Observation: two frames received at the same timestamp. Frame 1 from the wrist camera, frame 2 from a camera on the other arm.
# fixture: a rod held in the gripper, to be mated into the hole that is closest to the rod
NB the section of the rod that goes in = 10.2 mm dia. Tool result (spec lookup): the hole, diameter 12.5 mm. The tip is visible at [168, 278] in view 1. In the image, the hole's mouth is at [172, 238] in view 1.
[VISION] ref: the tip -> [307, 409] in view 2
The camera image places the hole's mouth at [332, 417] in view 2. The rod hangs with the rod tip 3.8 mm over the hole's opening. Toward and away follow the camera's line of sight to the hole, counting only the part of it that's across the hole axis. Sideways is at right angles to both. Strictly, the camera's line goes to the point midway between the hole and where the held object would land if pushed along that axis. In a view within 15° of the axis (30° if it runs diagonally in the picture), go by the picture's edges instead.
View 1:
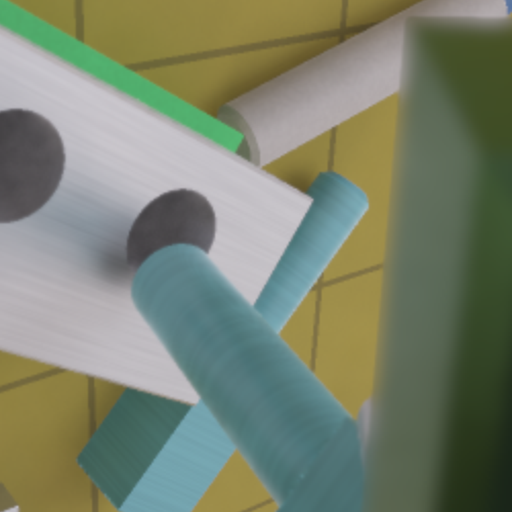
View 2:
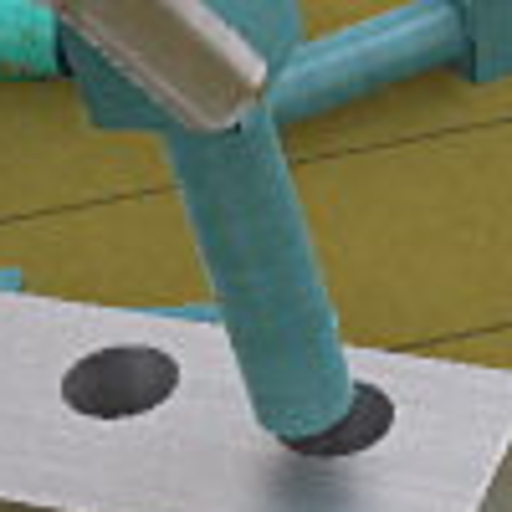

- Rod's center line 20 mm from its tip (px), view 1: [246, 374]
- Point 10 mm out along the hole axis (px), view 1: [219, 273]
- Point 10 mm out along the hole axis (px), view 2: [323, 336]
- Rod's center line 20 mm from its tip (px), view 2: [256, 253]
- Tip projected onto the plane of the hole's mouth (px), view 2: [310, 439]
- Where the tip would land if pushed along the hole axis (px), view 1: [151, 264]
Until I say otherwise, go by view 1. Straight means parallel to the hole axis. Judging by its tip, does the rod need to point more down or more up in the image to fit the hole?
down
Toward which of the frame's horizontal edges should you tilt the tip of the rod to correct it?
Toward the bottom edge
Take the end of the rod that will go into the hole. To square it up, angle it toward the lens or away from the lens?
Toward the lens
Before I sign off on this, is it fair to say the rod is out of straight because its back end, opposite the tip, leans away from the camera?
No
